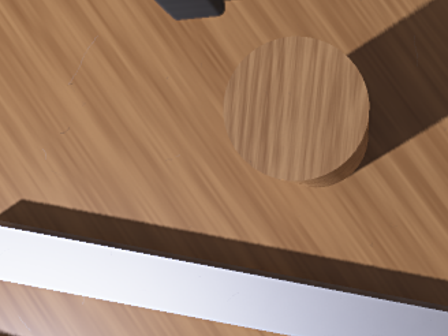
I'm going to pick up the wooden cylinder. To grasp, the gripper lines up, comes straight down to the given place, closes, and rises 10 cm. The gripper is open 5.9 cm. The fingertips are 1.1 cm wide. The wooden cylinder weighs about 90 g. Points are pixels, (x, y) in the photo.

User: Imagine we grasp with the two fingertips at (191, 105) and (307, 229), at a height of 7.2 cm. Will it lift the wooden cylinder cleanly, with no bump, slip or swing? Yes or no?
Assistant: No
